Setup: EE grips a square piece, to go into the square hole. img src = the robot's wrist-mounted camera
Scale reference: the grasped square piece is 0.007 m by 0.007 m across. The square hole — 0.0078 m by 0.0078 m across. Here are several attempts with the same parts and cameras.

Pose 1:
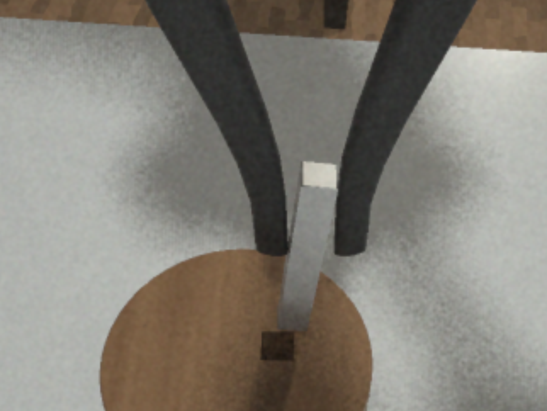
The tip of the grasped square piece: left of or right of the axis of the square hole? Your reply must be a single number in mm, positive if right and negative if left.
3.9
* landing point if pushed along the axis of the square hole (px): x=292, y=328
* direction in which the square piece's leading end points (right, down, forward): [-0.13, 0.60, 0.79]

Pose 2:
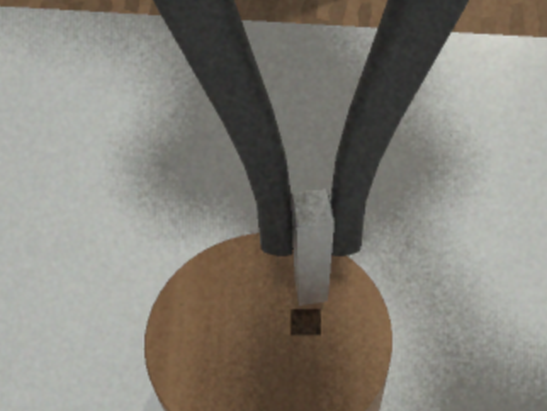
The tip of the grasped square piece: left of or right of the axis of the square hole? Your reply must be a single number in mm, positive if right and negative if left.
1.6
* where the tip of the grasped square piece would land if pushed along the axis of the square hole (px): x=311, y=322
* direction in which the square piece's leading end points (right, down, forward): [0.00, 0.30, 0.95]

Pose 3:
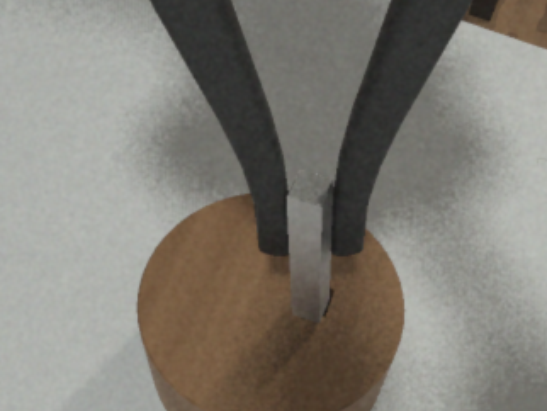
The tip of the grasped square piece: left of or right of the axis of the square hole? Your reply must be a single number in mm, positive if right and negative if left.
-0.6
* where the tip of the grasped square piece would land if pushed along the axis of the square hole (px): x=310, y=308
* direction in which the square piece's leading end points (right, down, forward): [0.00, 0.48, 0.88]

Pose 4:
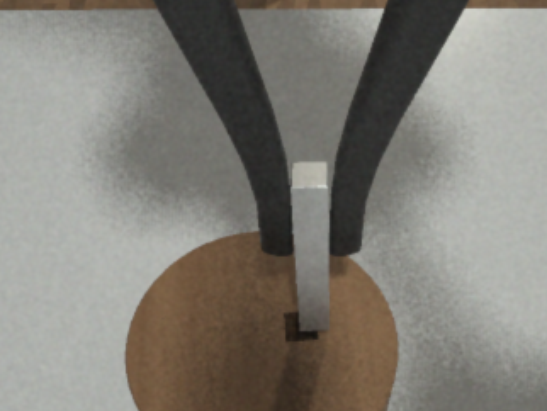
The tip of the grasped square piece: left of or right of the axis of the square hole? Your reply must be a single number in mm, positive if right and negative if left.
3.3
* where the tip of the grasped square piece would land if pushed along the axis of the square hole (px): x=314, y=322
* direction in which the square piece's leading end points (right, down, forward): [0.03, 0.60, 0.80]
